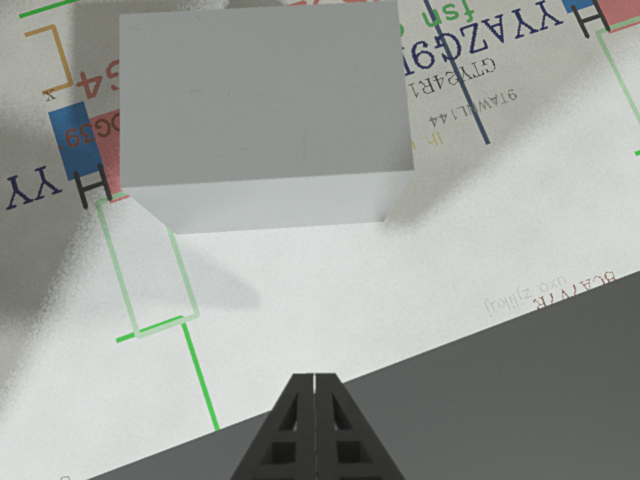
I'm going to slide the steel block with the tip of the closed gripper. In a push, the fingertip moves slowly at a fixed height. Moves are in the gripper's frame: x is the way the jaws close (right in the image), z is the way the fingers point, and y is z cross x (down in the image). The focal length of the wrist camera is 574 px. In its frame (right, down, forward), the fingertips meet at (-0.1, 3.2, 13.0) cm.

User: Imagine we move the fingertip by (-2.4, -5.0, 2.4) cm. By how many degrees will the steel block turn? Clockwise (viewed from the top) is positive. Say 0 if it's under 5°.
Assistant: 21

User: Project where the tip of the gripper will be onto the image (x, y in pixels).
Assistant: (213, 149)

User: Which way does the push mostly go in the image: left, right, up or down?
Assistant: up

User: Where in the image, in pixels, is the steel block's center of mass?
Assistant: (271, 133)
